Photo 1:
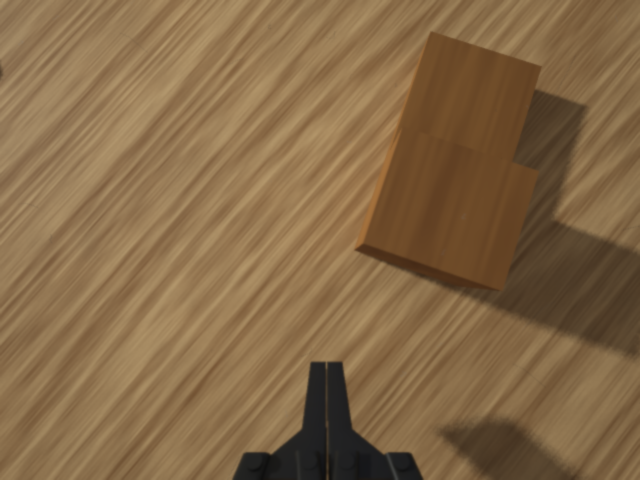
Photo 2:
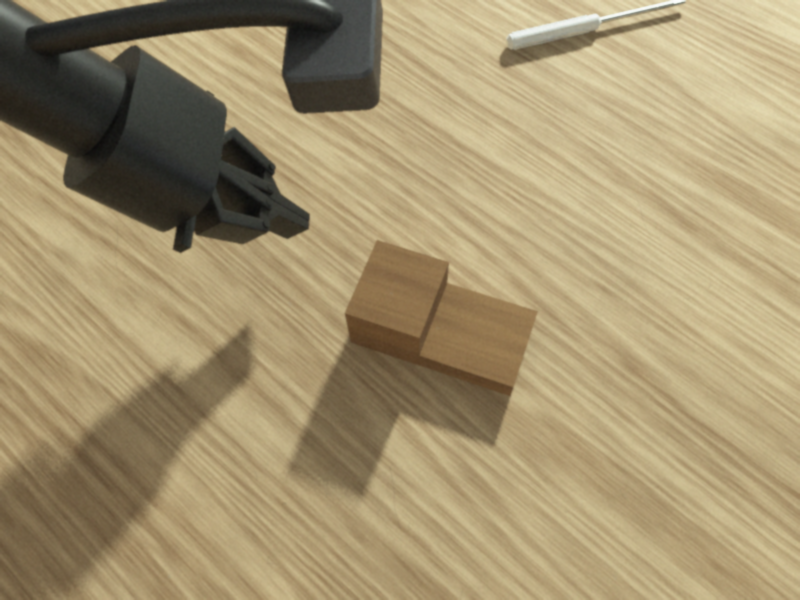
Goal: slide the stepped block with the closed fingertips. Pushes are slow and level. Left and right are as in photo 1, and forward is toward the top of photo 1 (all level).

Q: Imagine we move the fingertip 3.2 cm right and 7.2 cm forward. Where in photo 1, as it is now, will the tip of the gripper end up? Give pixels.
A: (407, 189)

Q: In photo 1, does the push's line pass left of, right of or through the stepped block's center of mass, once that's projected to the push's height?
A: Left of it

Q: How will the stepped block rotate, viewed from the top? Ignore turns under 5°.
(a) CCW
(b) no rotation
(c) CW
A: c

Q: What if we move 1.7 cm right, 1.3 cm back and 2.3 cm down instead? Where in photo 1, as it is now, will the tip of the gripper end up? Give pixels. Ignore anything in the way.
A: (365, 394)
